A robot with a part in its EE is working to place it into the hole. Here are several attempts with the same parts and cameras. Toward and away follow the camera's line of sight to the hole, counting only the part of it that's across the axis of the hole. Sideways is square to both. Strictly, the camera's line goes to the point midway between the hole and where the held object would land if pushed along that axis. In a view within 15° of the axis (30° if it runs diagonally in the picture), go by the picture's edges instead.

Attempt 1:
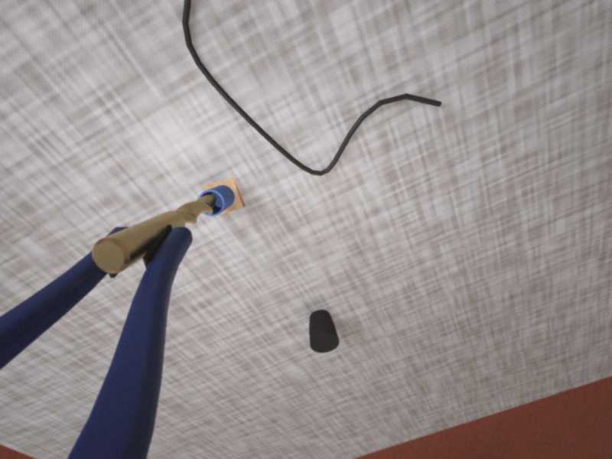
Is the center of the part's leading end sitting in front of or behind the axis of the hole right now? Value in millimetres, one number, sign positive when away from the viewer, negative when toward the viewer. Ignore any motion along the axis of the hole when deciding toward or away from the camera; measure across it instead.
0

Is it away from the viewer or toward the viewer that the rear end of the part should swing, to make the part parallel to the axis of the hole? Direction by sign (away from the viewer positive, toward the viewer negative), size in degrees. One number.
0.0

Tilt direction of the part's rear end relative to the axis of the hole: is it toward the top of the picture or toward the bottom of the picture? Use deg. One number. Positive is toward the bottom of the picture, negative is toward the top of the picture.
0.0

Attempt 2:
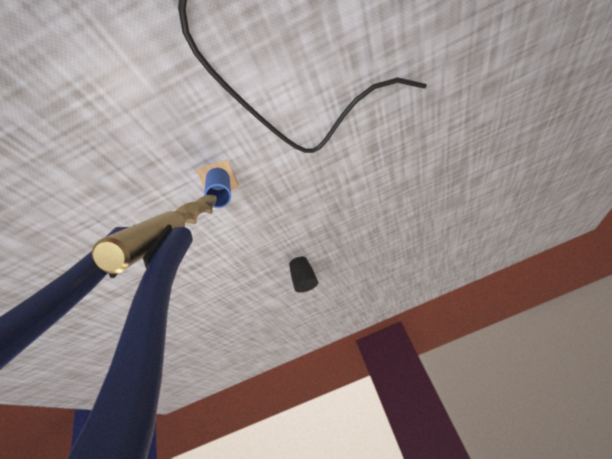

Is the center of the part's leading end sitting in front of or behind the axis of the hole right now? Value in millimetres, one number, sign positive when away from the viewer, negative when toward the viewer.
+2

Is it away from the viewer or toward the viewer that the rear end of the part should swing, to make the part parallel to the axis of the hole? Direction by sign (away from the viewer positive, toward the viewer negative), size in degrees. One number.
+15.9

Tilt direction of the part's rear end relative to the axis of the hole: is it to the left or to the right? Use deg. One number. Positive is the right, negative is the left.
-15.0

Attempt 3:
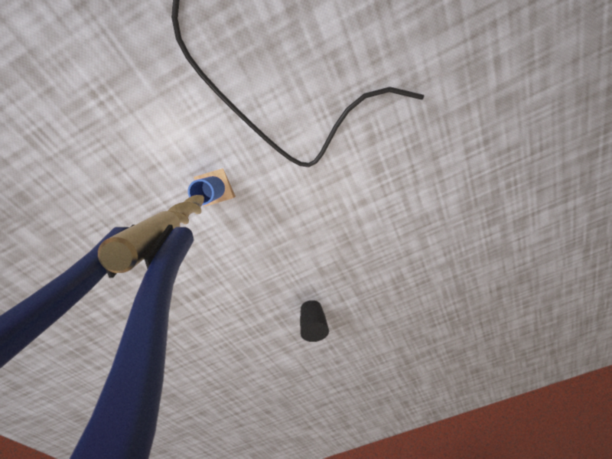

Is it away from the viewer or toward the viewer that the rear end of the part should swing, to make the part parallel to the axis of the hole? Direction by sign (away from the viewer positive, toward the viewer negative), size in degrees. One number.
+4.9

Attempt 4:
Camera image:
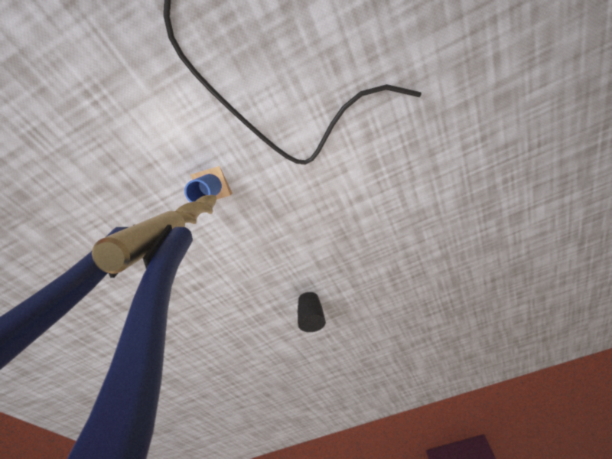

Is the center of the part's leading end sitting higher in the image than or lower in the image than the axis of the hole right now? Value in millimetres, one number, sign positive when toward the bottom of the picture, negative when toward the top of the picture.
+5

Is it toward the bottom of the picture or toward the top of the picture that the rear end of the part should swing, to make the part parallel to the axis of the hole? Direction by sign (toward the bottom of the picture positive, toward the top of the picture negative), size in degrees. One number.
+3.4
